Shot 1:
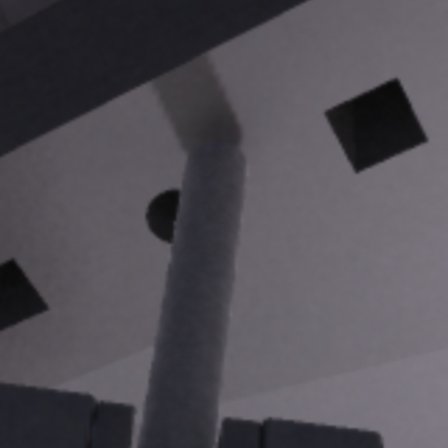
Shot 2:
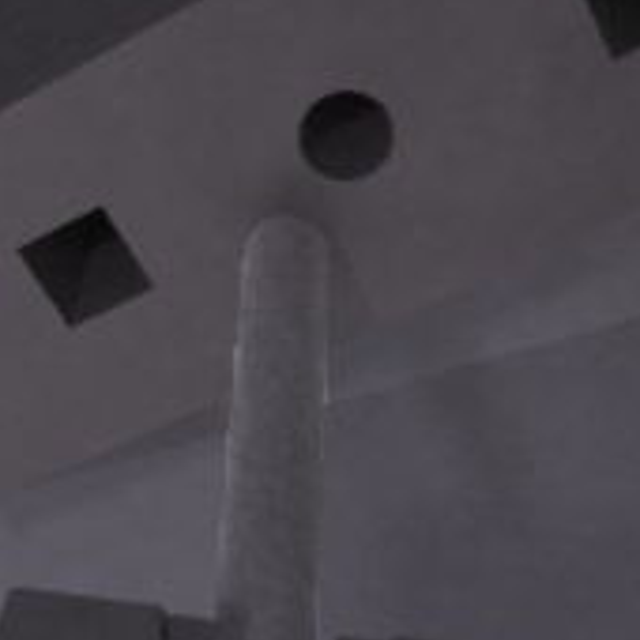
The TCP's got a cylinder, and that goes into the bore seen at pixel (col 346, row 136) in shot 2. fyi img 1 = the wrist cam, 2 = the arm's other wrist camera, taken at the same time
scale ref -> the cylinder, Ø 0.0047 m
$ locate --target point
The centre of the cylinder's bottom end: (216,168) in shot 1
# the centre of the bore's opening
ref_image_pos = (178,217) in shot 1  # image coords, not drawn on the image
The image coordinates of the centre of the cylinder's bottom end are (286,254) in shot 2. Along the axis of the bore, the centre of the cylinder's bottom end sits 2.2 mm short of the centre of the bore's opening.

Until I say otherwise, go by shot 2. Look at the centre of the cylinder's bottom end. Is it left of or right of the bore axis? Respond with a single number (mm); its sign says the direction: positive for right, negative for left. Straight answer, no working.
-2.5

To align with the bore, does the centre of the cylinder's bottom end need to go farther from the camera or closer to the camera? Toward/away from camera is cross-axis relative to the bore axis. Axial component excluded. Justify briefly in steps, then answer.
Shot 2: tip at (286,254), bore at (346,136)
Shot 1: tip at (216,168), bore at (178,217)
Let g be the gap along the axis, d the offset away from shot 2's camera, and s the offset to the right in shot 2
s ≈ -2.5 mm
In shot 2 it looks 6.2 mm out along the axis: 0.46 g + 0.89 d + 0.02 s = 6.2
In shot 1 it looks -3.7 mm out along the axis: 0.55 g - 0.84 d + 0.02 s = -3.7
Solving: g = 2.3 mm, d = 5.8 mm
So: closer

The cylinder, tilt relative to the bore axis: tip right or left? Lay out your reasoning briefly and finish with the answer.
Tip at (286,254)
30 mm back along its center line: (265,609)
If it were straight, that would be at (246,605)
The difference has a component of 20.1 px right
At about 22.32 px/mm, that's 20.1 / 22.32 = 0.9 mm
Its tail end leans asin(0.9 / 30) = 2° that way, so its tip points left
So: left

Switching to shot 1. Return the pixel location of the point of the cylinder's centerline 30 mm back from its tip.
(178,428)

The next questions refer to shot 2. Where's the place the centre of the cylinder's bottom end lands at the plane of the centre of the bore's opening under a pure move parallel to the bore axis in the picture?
(289,233)

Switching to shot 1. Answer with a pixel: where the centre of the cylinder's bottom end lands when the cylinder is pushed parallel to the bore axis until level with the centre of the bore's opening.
(217,152)

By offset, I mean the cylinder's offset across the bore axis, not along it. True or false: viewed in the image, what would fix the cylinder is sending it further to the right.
False
